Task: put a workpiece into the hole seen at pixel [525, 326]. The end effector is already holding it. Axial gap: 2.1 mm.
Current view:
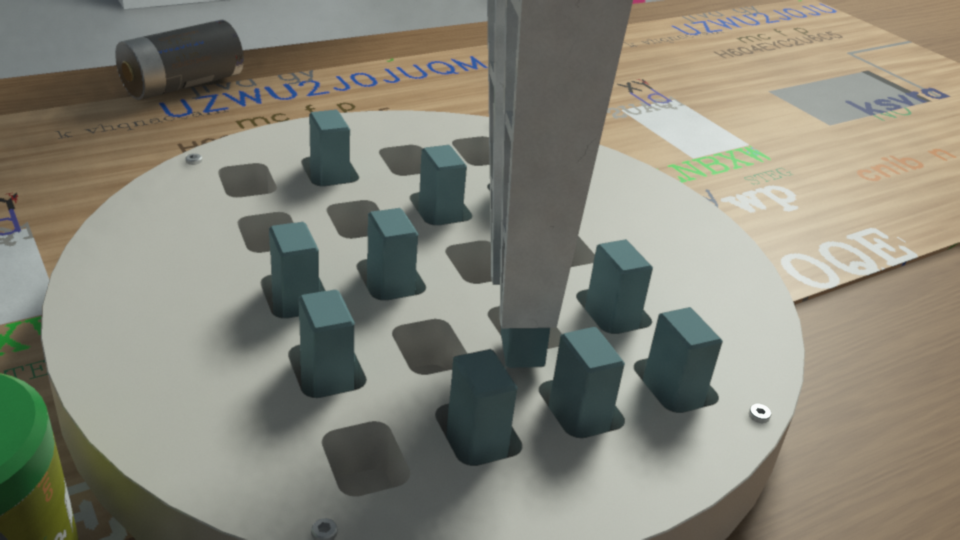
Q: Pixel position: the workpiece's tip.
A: (522, 351)
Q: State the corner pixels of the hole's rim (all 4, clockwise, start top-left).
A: (482, 309), (535, 298), (569, 344), (514, 356)
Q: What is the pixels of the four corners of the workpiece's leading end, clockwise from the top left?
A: (503, 335), (535, 335), (542, 367), (508, 367)
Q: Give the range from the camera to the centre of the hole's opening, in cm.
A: 27.1 cm
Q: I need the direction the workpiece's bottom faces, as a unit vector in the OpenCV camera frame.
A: [-0.06, 0.83, 0.56]
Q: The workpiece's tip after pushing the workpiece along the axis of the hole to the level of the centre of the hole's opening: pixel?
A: (521, 357)
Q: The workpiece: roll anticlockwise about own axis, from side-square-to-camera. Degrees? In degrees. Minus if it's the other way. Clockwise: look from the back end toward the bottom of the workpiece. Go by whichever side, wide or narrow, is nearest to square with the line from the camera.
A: 11.4
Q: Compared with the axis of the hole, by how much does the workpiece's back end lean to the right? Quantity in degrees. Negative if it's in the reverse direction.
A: -1.2
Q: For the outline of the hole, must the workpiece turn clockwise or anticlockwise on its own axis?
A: Anticlockwise
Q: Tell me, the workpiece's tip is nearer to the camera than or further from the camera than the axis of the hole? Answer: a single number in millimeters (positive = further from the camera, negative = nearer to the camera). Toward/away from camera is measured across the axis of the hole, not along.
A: -14
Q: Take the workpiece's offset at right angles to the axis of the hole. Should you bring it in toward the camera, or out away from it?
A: Out away from it
